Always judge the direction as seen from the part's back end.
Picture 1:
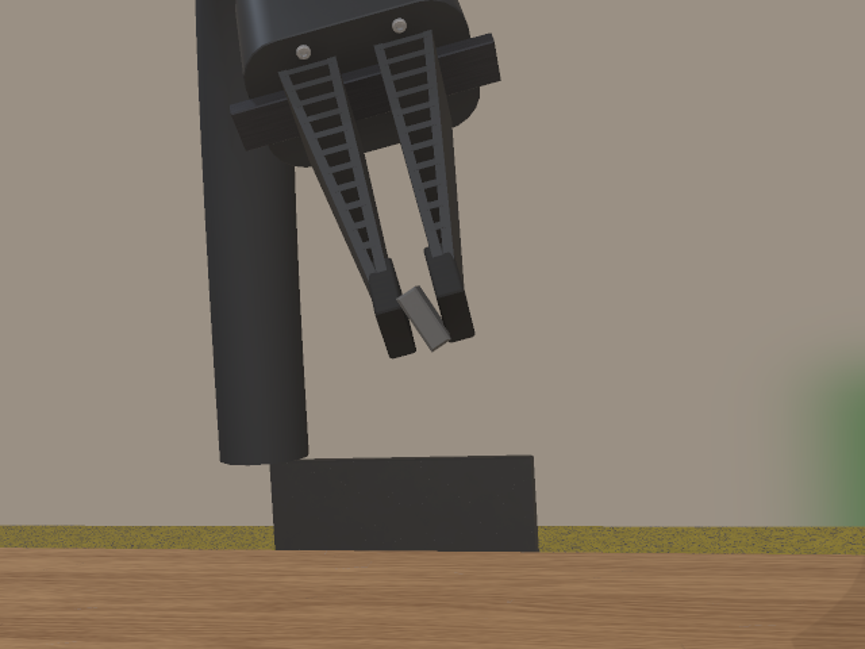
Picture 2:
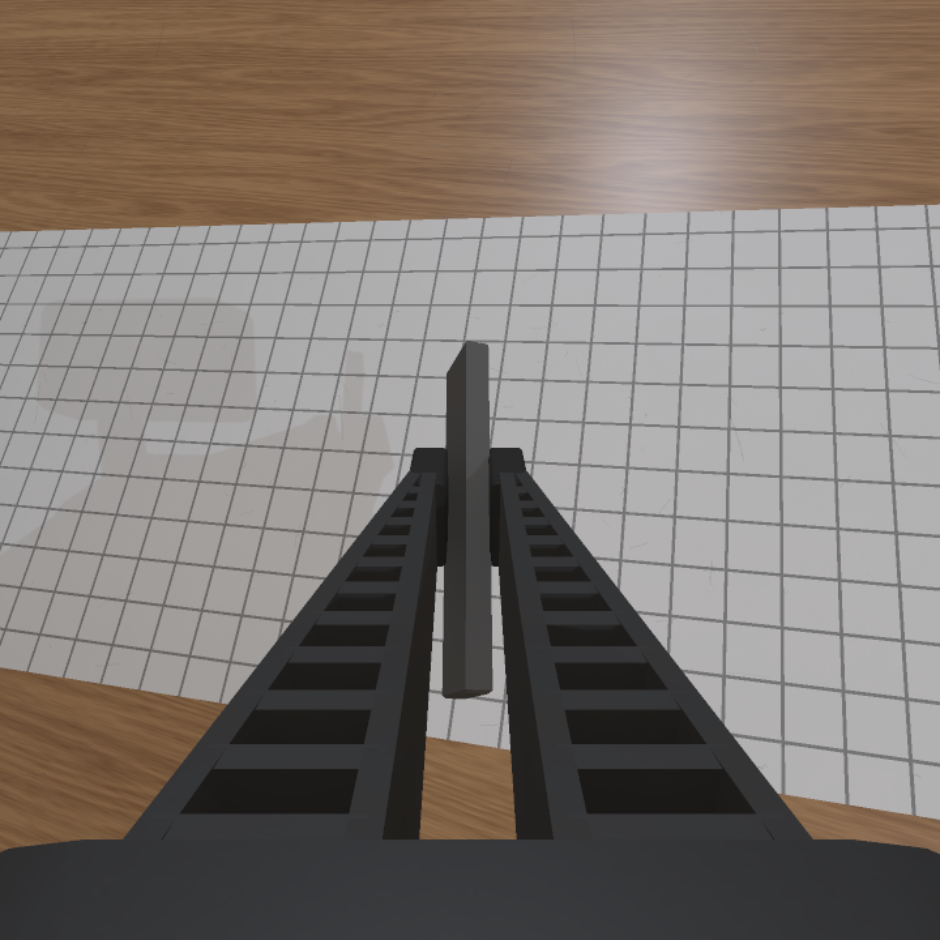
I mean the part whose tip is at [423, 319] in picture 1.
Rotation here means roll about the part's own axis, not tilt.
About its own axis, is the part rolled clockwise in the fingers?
yes
